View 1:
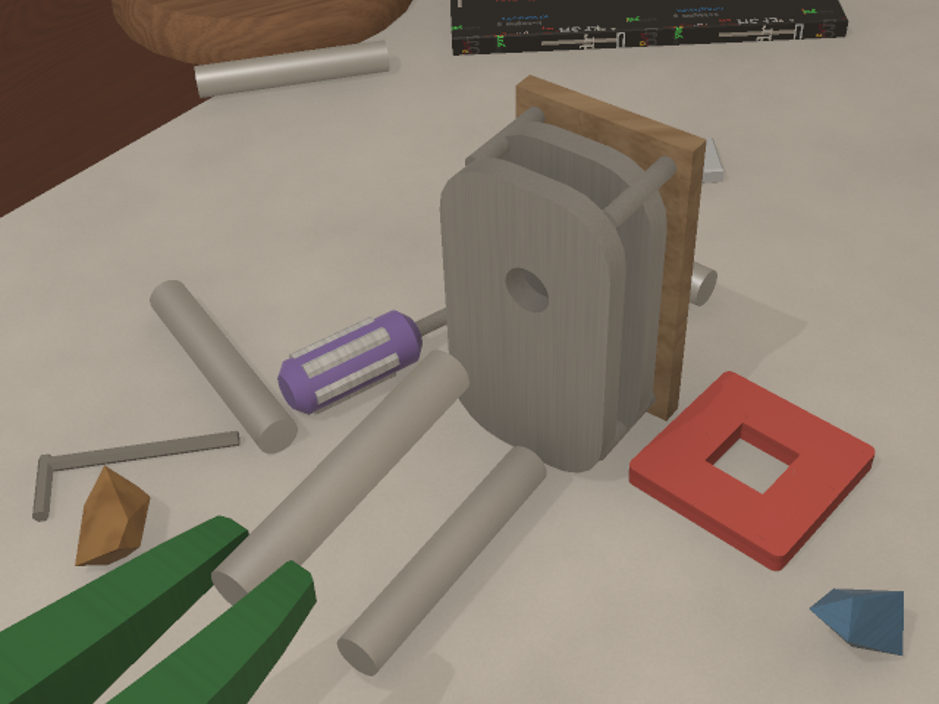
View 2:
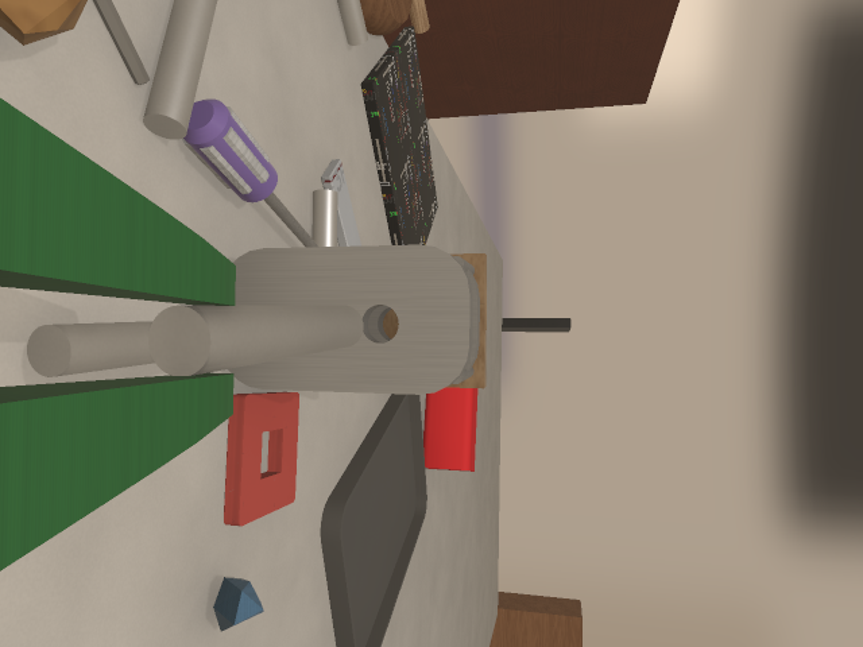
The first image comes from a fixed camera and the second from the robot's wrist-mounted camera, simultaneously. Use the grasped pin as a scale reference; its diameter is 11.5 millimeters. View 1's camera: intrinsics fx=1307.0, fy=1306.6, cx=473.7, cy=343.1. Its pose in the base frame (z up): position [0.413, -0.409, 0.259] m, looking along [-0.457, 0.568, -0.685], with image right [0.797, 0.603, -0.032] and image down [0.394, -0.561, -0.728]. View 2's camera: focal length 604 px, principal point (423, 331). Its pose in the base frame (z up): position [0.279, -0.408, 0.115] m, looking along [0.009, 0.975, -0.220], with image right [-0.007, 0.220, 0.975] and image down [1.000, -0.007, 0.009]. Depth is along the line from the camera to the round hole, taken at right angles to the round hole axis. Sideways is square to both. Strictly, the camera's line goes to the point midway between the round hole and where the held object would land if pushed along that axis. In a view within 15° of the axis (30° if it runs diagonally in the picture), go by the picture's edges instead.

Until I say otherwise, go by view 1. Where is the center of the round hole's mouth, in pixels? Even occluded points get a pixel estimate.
(527, 290)
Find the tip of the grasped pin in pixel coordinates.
(448, 370)
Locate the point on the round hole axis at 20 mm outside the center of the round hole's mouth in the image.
(475, 338)
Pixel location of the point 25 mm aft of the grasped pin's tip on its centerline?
(378, 443)
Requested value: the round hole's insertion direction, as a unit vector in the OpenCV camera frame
[0.60, -0.56, 0.57]
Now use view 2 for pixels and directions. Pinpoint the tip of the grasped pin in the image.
(343, 326)
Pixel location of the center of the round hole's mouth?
(380, 323)
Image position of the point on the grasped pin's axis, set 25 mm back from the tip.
(303, 330)
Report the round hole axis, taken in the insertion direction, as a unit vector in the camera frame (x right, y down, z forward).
[0.22, -0.01, 0.98]
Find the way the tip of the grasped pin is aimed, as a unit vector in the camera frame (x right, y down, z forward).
[0.25, -0.04, 0.97]
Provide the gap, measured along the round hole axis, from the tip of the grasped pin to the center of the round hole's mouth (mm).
31.3 mm
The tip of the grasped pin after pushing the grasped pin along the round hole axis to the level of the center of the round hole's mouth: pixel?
(377, 326)
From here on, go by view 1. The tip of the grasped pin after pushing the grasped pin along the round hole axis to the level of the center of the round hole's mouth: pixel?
(529, 294)
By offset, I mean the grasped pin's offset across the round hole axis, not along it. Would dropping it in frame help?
No
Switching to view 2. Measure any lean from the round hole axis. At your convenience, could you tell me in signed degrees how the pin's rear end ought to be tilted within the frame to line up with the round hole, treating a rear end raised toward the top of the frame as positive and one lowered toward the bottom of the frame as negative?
+2.0°
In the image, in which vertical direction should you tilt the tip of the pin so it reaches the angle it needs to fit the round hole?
Down
